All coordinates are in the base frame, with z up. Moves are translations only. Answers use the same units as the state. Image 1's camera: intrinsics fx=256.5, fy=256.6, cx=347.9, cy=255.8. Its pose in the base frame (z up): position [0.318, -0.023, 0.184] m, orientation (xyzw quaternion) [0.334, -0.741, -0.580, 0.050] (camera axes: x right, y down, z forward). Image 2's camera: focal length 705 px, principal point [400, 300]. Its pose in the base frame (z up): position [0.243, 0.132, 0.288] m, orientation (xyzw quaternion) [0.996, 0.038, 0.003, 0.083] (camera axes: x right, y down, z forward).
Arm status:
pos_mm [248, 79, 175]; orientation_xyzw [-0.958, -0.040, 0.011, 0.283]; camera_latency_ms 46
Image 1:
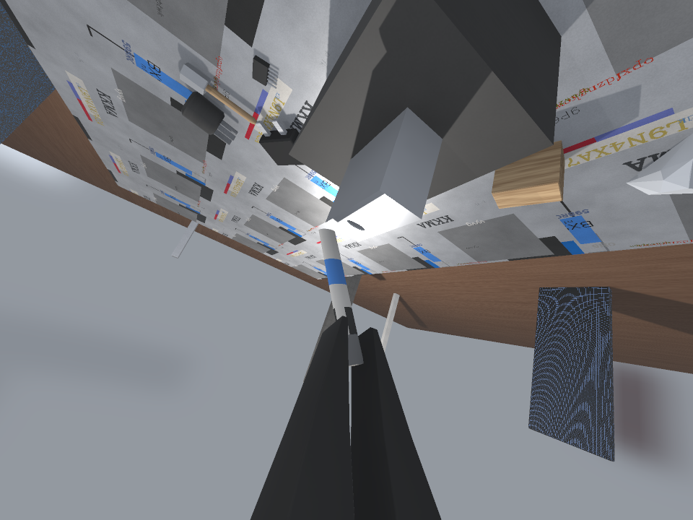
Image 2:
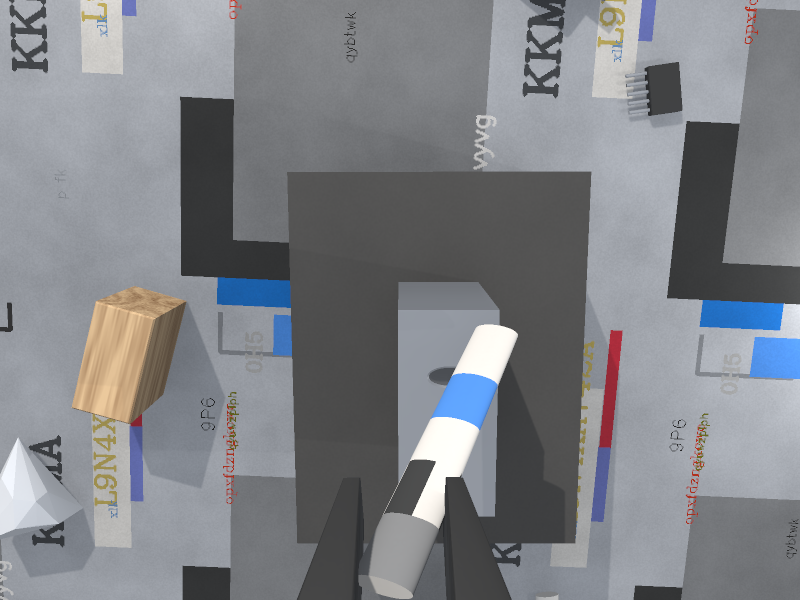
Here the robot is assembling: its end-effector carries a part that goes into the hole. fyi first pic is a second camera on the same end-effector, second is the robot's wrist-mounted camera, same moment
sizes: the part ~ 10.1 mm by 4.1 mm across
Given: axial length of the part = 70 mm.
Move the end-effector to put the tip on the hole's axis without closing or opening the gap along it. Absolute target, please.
[239, 66, 175]
